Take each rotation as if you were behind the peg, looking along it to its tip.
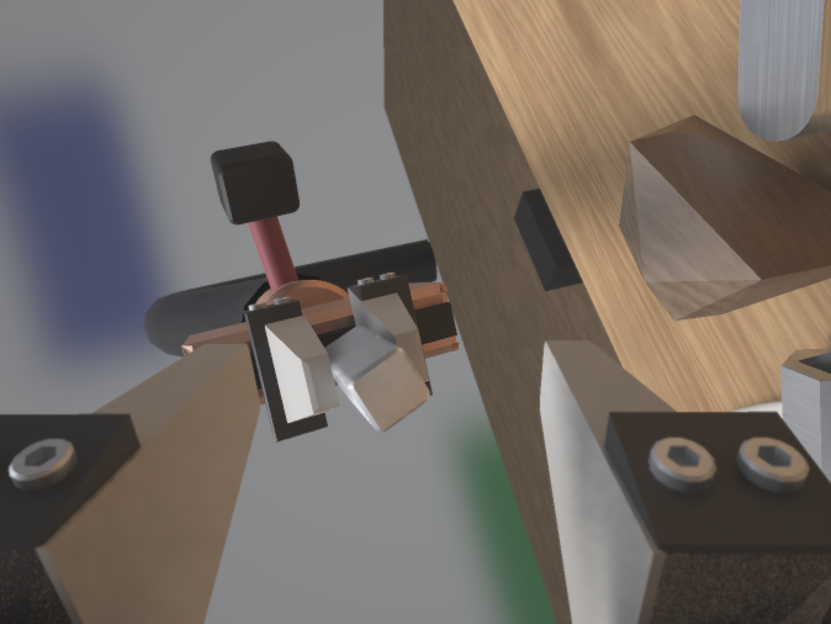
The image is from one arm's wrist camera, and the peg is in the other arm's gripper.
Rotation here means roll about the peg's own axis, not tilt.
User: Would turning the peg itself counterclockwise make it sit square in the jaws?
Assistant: Yes
